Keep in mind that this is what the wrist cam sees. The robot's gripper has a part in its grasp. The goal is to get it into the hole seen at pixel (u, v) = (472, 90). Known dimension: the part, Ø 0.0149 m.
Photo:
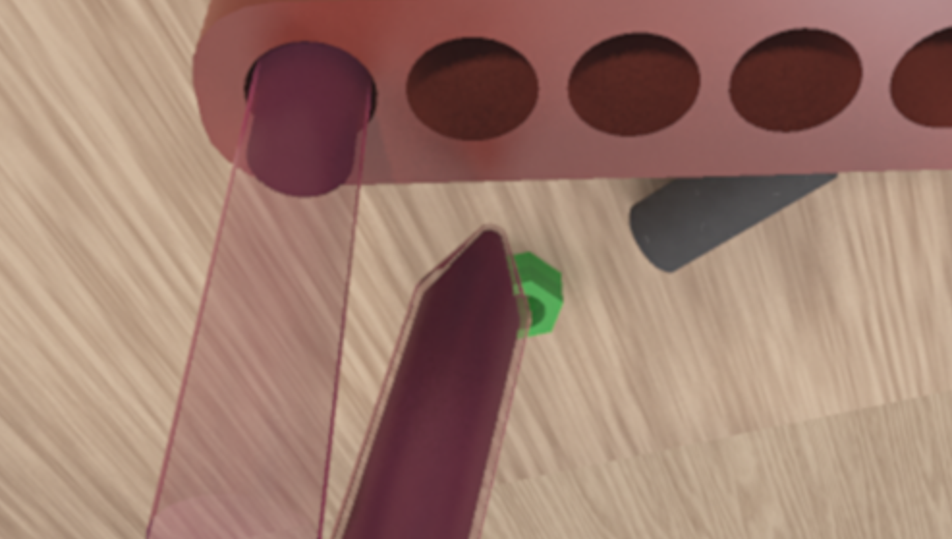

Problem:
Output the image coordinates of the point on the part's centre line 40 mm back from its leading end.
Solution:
(417, 497)

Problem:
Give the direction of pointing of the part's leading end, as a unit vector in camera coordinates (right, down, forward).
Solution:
[0.19, -0.60, 0.78]

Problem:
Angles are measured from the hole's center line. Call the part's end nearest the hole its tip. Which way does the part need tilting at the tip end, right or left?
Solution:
Left

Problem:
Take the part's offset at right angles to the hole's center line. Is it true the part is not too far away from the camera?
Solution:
No

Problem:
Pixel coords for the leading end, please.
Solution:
(492, 233)

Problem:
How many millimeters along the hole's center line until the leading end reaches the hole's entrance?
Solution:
6.3 mm

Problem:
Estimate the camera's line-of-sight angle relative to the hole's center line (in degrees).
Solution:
38°

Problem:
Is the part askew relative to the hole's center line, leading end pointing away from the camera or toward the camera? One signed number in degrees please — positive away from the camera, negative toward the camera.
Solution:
0

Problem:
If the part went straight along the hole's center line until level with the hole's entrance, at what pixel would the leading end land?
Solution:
(492, 200)
